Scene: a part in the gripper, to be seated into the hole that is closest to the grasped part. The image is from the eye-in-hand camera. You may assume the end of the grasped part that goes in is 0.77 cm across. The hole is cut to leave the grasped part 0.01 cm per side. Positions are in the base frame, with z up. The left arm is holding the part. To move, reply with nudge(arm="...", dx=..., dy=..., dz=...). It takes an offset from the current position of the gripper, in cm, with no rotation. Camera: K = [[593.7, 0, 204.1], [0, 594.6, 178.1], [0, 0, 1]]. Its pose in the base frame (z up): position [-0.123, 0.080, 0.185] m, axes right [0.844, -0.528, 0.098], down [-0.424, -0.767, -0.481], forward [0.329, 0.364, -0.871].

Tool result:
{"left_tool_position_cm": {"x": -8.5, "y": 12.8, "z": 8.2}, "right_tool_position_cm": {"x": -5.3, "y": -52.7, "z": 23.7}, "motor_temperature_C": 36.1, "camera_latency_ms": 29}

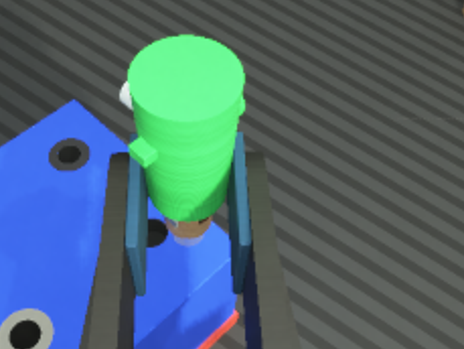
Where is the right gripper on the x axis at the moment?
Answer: -5.3

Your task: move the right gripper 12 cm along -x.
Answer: nudge(arm="right", dx=-12.0, dy=0.0, dz=0.0)

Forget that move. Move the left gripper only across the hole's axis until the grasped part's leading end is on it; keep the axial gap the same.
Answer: nudge(arm="left", dx=-0.5, dy=0.9, dz=-0.1)
